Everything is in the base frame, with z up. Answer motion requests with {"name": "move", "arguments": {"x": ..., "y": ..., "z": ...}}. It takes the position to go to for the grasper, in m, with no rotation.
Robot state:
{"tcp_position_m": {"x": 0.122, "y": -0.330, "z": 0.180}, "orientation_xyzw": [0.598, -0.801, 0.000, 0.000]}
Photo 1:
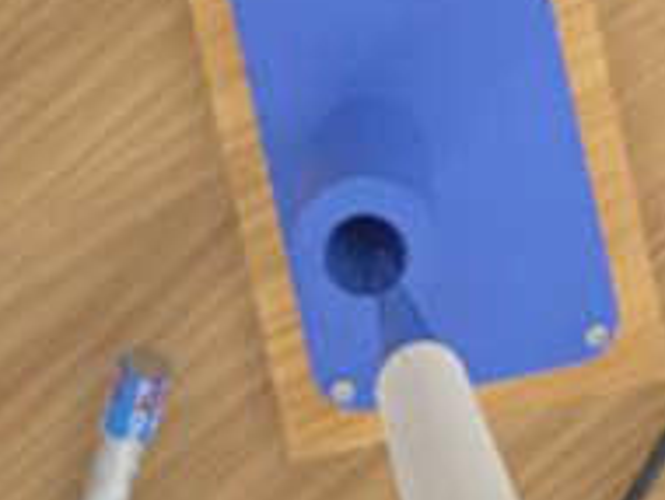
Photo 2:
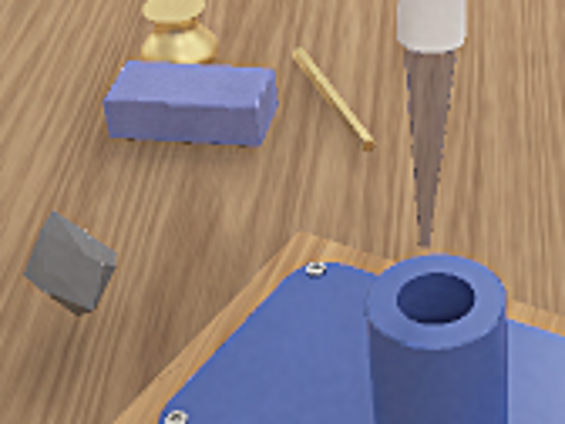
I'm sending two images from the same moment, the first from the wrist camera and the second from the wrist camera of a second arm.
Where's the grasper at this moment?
{"x": 0.122, "y": -0.330, "z": 0.180}
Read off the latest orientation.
[0.598, -0.801, 0.000, 0.000]
